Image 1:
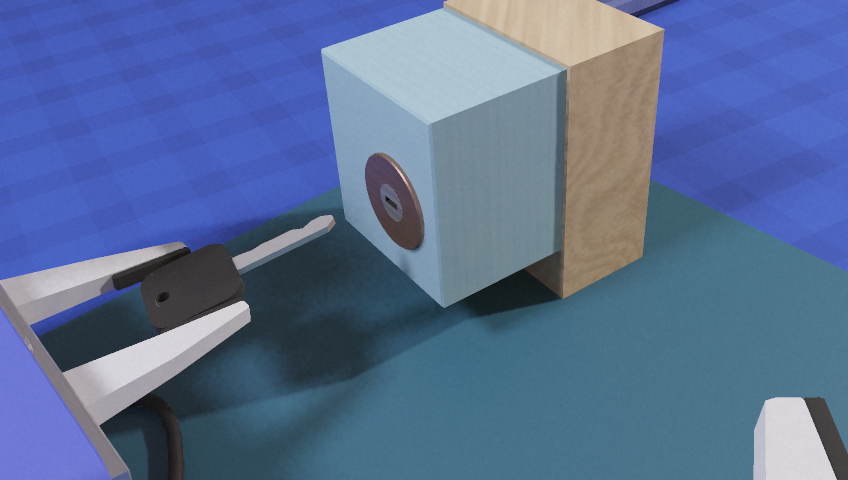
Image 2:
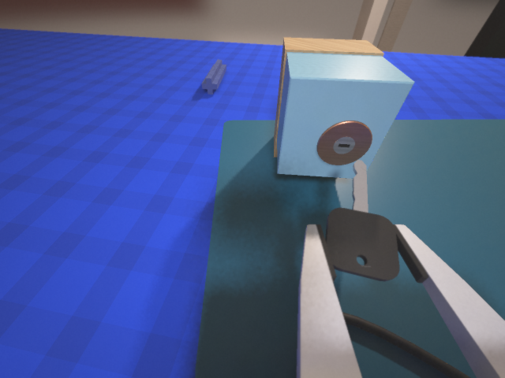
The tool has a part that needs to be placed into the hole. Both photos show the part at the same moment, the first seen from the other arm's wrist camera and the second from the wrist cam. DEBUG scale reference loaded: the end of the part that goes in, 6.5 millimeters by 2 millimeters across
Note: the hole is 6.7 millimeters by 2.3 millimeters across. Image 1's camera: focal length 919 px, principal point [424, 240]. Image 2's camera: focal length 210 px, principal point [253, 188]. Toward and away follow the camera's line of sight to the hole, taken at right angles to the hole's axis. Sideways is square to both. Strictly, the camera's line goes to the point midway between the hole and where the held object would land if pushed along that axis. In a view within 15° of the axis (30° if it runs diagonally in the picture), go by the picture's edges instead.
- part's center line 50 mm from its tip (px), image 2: [360, 253]
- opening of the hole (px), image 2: [344, 145]
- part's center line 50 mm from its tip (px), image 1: [175, 295]
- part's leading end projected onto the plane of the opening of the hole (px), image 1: [393, 193]
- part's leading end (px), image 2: [358, 161]
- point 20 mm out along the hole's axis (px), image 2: [352, 166]
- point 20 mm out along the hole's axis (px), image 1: [334, 227]
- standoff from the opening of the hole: 21 mm
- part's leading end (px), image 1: [333, 218]

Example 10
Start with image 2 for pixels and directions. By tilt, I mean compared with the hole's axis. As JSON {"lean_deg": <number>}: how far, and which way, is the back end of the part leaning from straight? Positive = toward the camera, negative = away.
{"lean_deg": -4}

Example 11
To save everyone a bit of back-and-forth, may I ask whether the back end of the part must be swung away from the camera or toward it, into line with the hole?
Toward

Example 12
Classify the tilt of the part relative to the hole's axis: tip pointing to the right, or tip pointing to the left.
right
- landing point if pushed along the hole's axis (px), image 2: [349, 139]
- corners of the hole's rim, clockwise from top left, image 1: [385, 195], [397, 204], [397, 210], [385, 201]
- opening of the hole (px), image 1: [391, 202]

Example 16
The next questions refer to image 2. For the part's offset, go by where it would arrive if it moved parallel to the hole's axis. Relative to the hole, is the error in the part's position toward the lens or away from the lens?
Toward the lens

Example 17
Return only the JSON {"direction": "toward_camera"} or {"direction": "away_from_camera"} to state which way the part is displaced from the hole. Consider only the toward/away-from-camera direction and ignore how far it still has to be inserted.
{"direction": "toward_camera"}

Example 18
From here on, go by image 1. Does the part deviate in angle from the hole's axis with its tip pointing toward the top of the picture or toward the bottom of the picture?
up
